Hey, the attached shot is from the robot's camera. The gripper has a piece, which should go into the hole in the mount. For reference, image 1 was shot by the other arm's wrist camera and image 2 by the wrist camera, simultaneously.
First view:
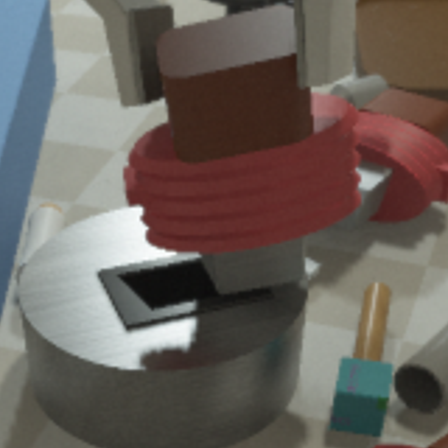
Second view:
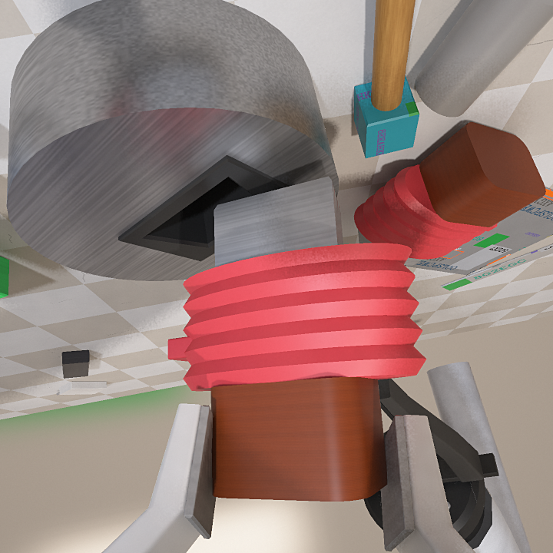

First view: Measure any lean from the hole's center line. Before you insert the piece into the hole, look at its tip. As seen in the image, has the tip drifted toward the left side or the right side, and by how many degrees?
The right side, 9 degrees

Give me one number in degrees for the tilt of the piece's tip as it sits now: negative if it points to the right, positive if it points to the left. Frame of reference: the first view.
-9°

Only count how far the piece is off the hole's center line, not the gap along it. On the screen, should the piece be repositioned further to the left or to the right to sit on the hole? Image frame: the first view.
It should be repositioned further to the left.

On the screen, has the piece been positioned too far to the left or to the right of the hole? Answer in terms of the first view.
It has been positioned too far to the right.

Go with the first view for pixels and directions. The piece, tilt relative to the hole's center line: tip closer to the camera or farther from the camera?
farther

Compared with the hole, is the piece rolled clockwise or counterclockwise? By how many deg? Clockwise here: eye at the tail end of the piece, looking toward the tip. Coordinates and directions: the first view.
15 degrees clockwise
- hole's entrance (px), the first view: (183, 281)
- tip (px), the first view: (257, 269)
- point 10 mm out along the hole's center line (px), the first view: (183, 250)
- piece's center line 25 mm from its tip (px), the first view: (248, 192)
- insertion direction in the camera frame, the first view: [0.04, 0.71, 0.70]
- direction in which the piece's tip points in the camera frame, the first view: [0.20, 0.66, 0.72]
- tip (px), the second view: (284, 203)
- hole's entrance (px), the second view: (212, 220)
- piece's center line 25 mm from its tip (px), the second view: (290, 301)
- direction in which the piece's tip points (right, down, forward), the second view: [-0.05, -0.96, 0.26]
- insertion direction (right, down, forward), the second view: [-0.18, -0.91, 0.37]
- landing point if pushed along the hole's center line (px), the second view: (282, 192)
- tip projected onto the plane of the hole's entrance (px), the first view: (257, 279)

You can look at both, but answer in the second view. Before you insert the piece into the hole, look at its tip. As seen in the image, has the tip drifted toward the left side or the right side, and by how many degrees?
The right side, 7 degrees

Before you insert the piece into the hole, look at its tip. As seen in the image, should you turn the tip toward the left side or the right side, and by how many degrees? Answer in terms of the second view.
The left side, 7 degrees

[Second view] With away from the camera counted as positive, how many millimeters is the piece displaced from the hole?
-7.7 mm

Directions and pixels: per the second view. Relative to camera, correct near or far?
Far
